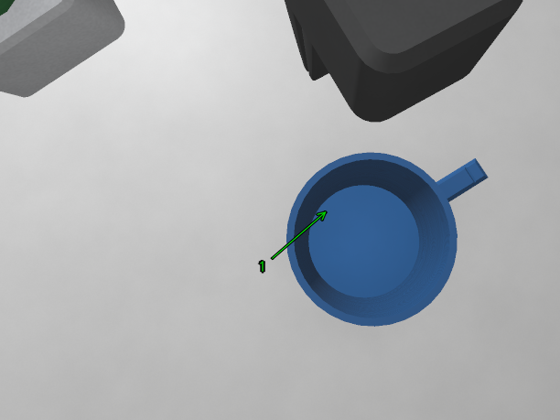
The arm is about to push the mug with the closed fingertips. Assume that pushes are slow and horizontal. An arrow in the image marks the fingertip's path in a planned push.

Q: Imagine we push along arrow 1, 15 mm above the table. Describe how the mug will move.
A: It slides, and turns clockwise by about 15° (seen from above).
